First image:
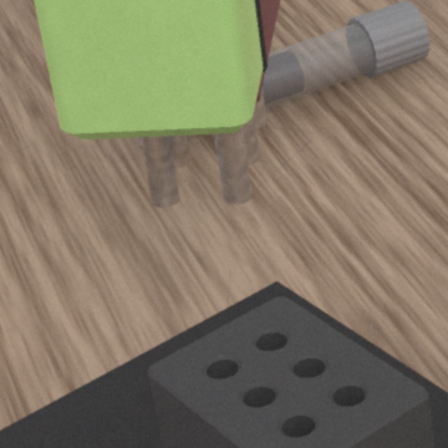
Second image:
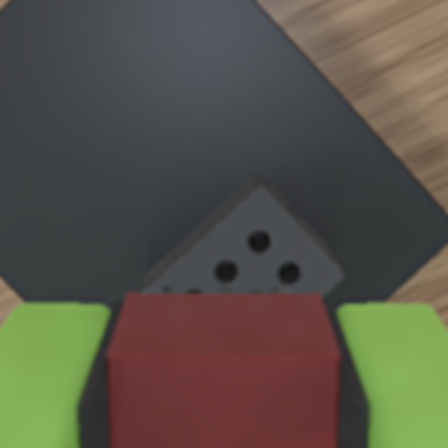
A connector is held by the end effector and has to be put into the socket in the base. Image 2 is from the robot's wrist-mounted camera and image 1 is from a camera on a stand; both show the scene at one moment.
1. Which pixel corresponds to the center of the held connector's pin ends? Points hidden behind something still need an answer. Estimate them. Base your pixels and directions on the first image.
[211, 159]
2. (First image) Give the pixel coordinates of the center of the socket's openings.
[284, 379]
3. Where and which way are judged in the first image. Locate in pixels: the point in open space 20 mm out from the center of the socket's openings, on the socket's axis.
[264, 248]
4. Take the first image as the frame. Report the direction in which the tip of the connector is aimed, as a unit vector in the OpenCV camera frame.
[0.10, 0.85, 0.51]
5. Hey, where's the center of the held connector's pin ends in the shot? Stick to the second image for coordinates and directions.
[223, 322]
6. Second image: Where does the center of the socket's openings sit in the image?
[242, 287]
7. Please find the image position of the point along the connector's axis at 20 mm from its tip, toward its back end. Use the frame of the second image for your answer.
[223, 369]
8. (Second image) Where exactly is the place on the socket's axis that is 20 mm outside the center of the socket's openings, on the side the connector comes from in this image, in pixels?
[246, 319]
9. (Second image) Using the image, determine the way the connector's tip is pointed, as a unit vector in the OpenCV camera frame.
[0.00, -0.18, 0.98]
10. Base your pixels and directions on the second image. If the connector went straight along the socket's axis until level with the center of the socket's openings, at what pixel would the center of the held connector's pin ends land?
[220, 267]
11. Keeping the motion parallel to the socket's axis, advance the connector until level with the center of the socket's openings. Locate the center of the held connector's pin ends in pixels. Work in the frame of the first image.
[250, 400]
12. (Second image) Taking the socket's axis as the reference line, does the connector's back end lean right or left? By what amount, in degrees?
Left, 1°
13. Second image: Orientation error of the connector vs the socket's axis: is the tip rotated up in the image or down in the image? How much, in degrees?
Up, 1°
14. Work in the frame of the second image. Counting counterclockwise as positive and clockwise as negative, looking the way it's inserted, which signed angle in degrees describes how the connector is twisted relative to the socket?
-43°
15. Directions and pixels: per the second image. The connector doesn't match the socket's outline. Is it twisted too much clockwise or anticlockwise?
clockwise
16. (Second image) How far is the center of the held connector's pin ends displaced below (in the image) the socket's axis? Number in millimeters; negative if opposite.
-4
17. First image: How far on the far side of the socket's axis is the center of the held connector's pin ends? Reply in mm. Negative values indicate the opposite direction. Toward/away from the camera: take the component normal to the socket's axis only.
-3
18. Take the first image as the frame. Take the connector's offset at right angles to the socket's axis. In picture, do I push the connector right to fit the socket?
Yes
